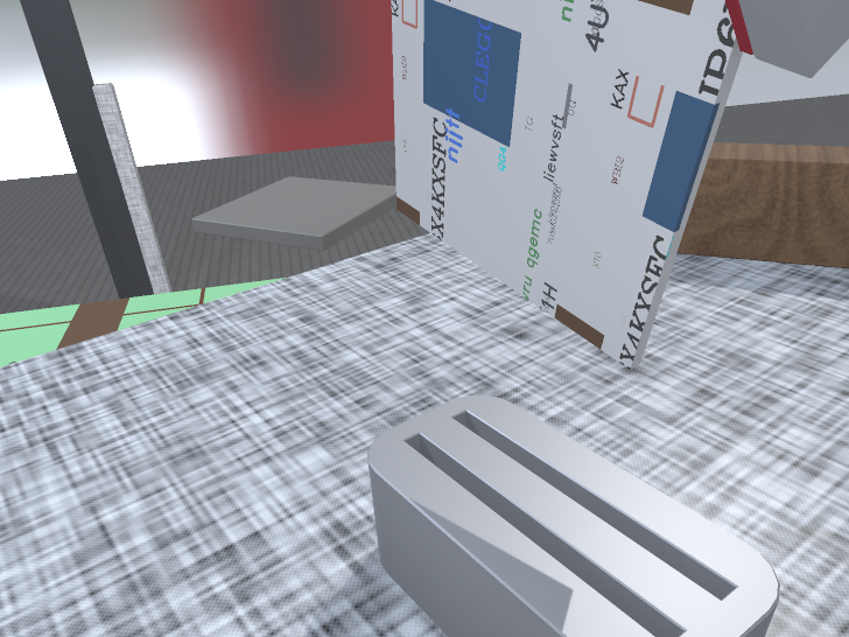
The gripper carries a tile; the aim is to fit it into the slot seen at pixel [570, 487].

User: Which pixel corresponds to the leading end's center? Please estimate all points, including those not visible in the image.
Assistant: x=501, y=276
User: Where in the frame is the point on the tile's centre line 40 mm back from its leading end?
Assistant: x=526, y=49
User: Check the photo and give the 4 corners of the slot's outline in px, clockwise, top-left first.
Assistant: x=452, y=416, x=466, y=410, x=736, y=586, x=721, y=599
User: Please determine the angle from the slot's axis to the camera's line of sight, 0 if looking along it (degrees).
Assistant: 50°
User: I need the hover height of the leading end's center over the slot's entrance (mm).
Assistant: 34.1 mm
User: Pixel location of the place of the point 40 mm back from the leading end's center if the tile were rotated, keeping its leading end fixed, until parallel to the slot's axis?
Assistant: x=506, y=38
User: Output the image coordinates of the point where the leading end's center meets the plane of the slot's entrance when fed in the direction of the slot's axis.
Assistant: x=498, y=422
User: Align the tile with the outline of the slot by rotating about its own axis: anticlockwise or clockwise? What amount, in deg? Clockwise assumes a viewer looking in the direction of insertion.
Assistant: 0°
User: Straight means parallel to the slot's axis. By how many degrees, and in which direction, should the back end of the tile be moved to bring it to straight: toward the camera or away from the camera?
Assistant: 11°, away from the camera
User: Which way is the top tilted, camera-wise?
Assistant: Toward the camera.
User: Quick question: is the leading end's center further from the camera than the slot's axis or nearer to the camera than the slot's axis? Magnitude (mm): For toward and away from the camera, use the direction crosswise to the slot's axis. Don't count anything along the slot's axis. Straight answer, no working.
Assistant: Further, 20.5 mm
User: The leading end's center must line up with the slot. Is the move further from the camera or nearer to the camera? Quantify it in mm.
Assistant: Nearer, 20.5 mm
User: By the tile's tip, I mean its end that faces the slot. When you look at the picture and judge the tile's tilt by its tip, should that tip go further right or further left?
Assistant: The tip should go further right.
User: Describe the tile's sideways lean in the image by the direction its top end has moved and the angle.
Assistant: Right, 5°
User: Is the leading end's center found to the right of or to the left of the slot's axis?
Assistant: Left
